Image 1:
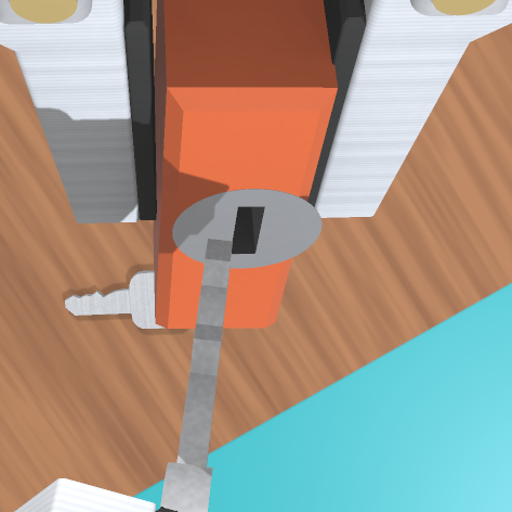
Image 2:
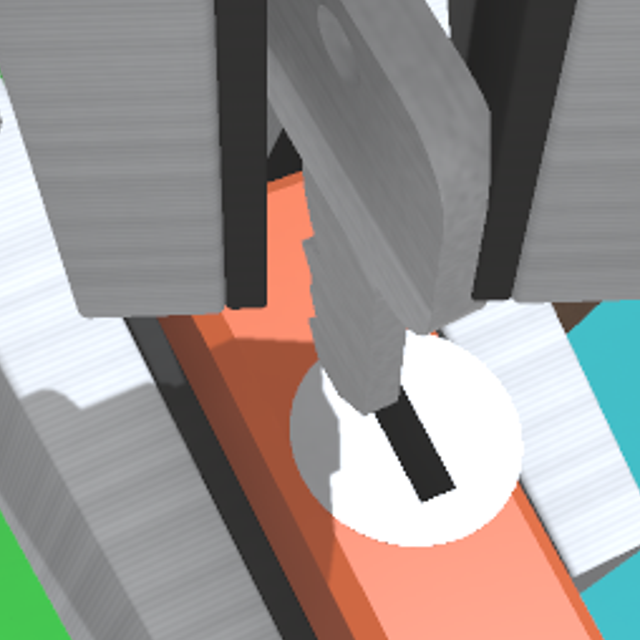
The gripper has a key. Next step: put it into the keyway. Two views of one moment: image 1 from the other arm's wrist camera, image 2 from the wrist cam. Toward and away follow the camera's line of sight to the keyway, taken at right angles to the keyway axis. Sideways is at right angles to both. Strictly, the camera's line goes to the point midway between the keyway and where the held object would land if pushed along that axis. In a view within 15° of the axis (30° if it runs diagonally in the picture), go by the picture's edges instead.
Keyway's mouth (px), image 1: (247, 230)
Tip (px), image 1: (219, 247)
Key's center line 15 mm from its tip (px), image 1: (200, 402)
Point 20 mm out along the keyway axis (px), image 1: (263, 432)
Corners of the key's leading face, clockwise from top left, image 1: (207, 238), (232, 241), (231, 255), (207, 253)
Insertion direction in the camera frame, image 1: [-0.04, -0.84, 0.54]
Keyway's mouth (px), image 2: (406, 435)
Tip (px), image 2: (345, 370)
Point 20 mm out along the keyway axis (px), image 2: (483, 276)
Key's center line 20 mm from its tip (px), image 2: (357, 215)
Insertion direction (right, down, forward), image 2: [-0.18, 0.47, 0.87]
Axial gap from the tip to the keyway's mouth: 4.0 mm
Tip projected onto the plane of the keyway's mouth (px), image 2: (333, 400)
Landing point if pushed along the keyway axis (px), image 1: (217, 209)
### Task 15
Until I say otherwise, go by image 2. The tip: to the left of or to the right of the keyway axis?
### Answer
Left
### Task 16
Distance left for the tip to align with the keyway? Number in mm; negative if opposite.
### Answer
-4.9
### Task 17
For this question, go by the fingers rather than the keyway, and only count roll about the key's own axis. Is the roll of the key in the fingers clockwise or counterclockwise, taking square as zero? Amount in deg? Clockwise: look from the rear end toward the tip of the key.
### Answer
25° counterclockwise
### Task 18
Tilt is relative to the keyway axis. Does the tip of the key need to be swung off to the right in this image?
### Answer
No.
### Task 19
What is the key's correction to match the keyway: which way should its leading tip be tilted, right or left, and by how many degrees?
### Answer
Left, 7 degrees
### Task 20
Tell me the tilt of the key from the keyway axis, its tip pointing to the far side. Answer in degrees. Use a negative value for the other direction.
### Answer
7
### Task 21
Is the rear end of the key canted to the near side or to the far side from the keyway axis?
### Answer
Near side
